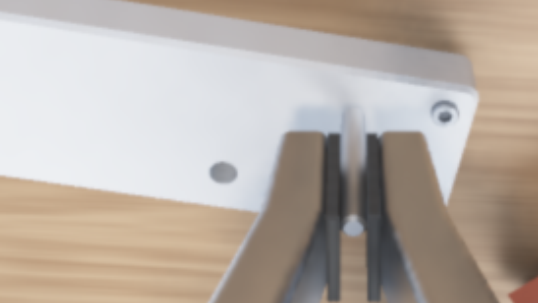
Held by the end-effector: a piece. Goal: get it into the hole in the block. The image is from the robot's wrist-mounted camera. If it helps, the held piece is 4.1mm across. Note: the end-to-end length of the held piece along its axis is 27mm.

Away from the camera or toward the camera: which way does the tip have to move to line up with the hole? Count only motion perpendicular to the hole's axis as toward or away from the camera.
away
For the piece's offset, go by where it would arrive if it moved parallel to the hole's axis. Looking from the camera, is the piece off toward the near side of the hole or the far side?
Near side
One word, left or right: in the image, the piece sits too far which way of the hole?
right
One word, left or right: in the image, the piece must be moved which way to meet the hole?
left
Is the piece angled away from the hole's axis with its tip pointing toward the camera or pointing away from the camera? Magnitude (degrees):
toward, 0.3°
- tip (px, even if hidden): [353, 115]
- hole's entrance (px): [223, 173]
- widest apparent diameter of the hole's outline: 29 px
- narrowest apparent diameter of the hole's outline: 22 px
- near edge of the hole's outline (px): [223, 161]
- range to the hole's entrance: 18.6 cm
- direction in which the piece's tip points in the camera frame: [0.00, -0.46, 0.89]
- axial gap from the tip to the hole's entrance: 1.3 mm
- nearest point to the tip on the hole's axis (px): [222, 178]
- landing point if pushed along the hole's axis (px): [353, 110]
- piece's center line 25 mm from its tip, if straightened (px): [353, 217]
